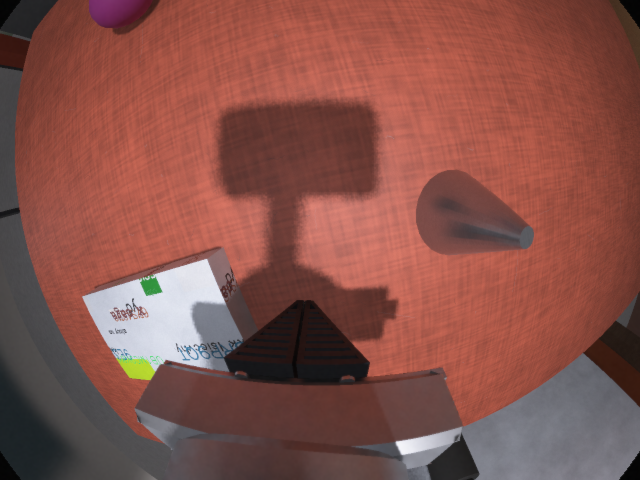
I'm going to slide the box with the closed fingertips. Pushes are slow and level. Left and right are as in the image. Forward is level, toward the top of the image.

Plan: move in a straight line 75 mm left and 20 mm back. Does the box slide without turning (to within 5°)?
Yes.

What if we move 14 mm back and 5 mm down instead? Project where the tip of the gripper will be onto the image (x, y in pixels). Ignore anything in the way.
[306, 324]
